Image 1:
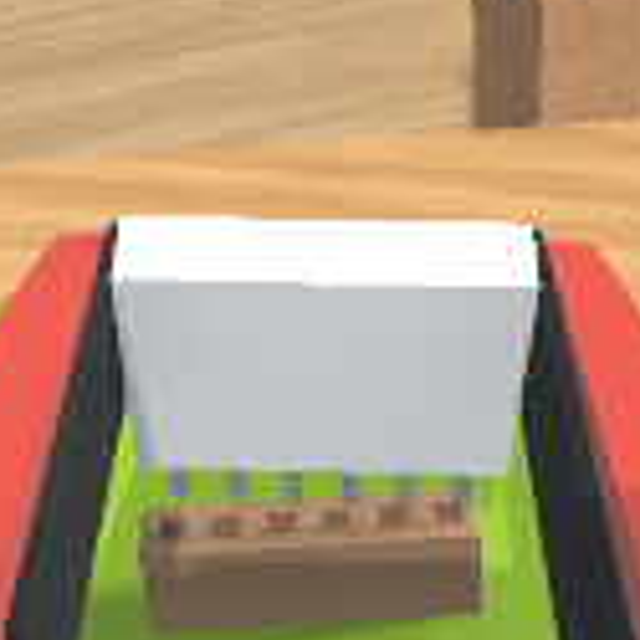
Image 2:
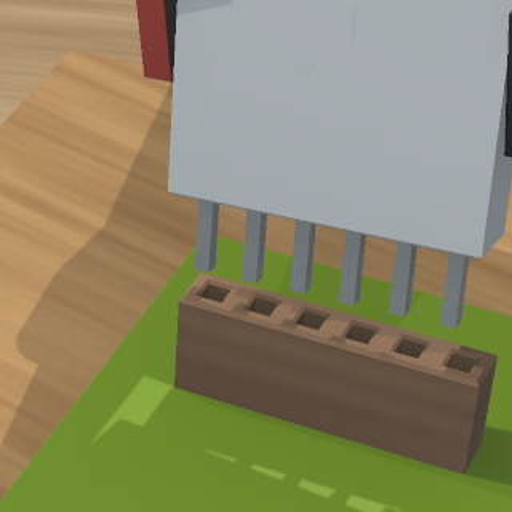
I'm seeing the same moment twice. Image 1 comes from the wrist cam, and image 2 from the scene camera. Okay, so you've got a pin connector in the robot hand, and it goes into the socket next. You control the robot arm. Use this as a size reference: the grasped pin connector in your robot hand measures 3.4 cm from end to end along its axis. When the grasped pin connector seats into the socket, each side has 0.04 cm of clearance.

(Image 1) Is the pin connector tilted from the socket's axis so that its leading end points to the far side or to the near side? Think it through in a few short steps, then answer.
Leading end at (320, 493)
30 mm back along its center line: (324, 283)
If it were straight, that would be at (293, 232)
The difference has a component of 47.5 px to the near side
At about 8.23 px/mm, that's 47.5 / 8.23 = 5.8 mm
Its back end leans asin(5.8 / 30) = 11° that way, so its leading end points to the far side
Answer: far side
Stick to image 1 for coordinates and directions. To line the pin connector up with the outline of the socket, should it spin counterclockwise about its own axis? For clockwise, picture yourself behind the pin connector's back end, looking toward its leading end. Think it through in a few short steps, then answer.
Across its leading end, its midline runs from (171, 490) to (470, 496)
Matched to the socket, that would run from (171, 495) to (469, 491)
So it's rolled about 2° clockwise
Answer: yes
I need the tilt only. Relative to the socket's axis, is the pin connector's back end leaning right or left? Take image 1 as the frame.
right
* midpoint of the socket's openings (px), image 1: (307, 518)
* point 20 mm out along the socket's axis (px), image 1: (289, 356)
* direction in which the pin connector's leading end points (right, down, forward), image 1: [0.00, 0.74, 0.67]
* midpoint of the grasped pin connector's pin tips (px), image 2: (324, 295)
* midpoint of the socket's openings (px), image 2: (335, 325)
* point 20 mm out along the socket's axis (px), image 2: (356, 148)
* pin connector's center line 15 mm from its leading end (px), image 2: (338, 147)
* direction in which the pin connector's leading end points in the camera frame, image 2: [0.01, 0.84, 0.55]
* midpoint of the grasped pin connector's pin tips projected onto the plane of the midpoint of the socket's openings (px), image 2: (321, 321)
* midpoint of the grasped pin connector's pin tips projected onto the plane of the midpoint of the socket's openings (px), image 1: (323, 517)
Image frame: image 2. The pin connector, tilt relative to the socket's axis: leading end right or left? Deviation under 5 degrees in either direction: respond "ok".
ok
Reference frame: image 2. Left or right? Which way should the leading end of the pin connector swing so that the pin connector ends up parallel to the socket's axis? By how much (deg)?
1 degree left
